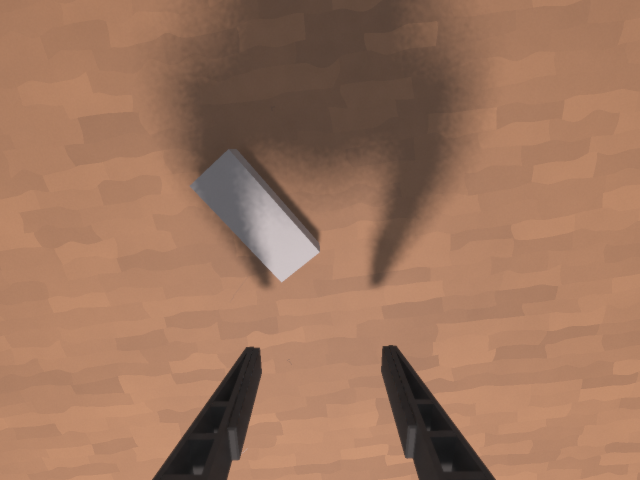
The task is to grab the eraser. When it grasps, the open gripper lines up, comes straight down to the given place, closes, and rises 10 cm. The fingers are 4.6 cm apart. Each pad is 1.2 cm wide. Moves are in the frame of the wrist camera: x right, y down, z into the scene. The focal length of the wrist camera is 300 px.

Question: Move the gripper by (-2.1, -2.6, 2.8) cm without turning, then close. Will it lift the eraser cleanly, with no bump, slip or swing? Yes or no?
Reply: No

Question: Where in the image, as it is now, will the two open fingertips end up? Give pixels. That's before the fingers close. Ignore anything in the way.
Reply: (227, 282) and (324, 281)

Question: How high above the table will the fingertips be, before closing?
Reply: 0.5 cm
